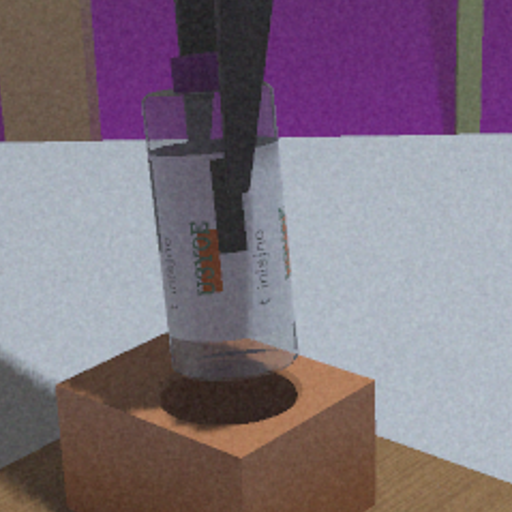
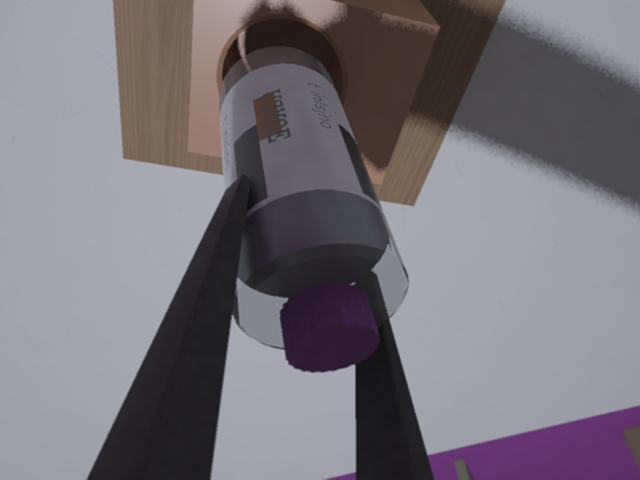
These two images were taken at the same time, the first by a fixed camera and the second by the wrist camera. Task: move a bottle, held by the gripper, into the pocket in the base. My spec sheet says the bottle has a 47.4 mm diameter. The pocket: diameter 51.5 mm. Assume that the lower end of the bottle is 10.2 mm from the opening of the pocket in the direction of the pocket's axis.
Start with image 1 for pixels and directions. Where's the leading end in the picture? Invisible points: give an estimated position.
x=236, y=364
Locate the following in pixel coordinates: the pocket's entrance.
x=228, y=391
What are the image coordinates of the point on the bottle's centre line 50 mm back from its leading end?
x=222, y=233
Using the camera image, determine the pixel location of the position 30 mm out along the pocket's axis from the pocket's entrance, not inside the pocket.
x=225, y=317
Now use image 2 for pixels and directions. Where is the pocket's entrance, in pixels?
x=282, y=84
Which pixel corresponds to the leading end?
x=277, y=100
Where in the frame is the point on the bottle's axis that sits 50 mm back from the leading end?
x=295, y=179
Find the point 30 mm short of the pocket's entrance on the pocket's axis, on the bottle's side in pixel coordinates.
x=281, y=116
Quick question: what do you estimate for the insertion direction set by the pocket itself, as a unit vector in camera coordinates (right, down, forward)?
[-0.04, -0.66, 0.75]
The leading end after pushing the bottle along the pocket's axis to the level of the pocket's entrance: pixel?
x=278, y=90
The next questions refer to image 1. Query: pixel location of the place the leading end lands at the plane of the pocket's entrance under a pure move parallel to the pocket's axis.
x=237, y=389
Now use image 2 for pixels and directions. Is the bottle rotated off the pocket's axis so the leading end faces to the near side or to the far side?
Near side
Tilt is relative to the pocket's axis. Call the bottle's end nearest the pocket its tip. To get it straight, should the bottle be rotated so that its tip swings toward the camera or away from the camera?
Away from the camera
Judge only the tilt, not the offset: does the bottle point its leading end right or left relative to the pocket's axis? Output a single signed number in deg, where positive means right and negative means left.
-9
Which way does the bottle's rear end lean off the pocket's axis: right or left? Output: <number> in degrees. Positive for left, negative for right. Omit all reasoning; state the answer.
-9
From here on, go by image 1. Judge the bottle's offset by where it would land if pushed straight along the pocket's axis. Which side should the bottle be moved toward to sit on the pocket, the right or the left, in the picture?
left
